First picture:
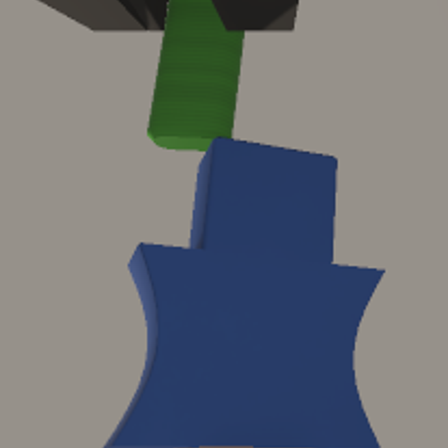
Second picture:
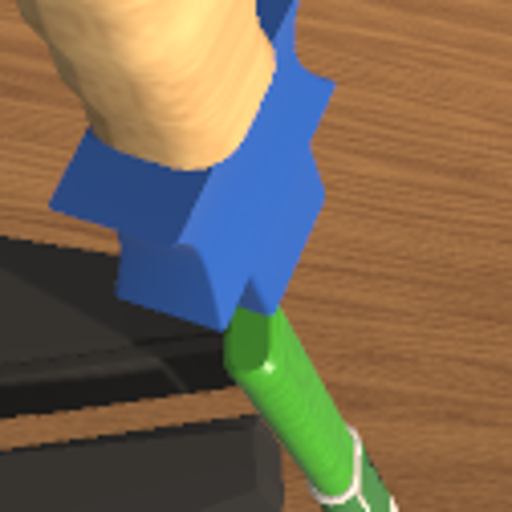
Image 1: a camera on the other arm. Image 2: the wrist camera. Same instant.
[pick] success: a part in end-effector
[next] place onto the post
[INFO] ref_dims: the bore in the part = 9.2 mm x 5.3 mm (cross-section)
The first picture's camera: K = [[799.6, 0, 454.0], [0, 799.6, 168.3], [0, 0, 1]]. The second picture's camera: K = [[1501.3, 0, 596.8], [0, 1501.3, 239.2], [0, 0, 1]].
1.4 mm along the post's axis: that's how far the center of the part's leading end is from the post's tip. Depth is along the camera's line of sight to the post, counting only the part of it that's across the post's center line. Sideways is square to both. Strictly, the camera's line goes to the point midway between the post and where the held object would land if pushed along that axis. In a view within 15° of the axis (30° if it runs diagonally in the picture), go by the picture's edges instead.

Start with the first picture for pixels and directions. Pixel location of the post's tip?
[188, 144]

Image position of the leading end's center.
[267, 160]

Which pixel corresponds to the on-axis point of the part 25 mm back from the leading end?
[248, 394]

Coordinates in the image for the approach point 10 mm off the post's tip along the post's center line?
[176, 230]

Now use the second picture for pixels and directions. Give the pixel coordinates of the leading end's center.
[254, 239]

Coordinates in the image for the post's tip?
[250, 332]

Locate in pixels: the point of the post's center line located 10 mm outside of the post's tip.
[227, 295]

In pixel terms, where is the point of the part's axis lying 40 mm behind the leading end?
[149, 16]

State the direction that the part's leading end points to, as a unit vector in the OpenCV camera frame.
[-0.03, 0.39, 0.92]

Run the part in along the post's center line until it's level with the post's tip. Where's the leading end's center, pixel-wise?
[257, 245]

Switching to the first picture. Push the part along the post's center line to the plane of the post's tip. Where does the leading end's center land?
[268, 148]

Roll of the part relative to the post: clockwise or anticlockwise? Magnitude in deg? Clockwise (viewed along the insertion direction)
Clockwise, 21°

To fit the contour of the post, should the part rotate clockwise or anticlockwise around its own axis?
Anticlockwise

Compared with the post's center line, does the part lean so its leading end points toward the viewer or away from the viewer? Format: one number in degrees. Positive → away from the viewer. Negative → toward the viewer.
-1
